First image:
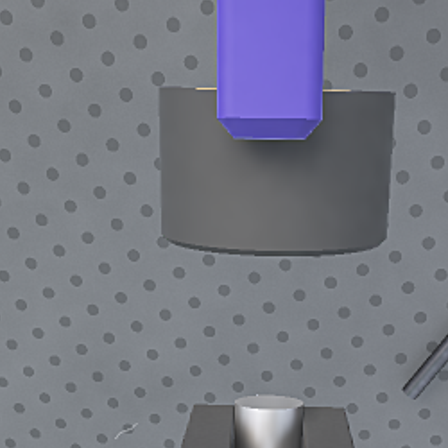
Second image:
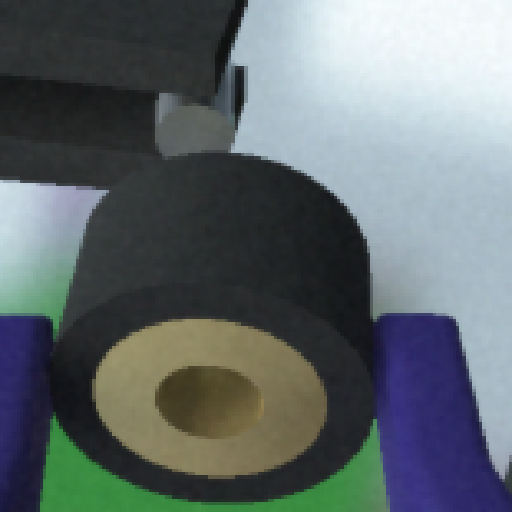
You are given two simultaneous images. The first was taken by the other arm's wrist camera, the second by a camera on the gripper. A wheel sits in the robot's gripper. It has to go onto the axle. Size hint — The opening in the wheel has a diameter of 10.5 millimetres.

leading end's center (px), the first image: (274, 239)
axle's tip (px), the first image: (269, 402)
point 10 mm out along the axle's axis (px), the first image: (270, 332)
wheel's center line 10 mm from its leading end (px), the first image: (275, 165)
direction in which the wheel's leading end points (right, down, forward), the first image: [-0.02, 0.93, 0.37]
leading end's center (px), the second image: (225, 262)
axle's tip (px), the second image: (194, 137)
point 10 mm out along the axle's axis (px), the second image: (193, 188)
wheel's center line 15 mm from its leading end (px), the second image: (213, 366)
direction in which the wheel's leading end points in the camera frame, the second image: [0.09, -0.60, 0.79]
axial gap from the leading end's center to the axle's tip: 22.6 mm
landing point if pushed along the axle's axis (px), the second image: (223, 139)
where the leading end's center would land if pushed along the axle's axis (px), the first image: (270, 397)
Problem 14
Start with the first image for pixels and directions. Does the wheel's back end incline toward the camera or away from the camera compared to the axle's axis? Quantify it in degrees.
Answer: toward, 5°
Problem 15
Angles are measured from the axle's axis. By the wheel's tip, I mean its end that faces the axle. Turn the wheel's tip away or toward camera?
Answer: toward
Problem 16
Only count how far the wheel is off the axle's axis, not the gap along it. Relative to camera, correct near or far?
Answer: Near
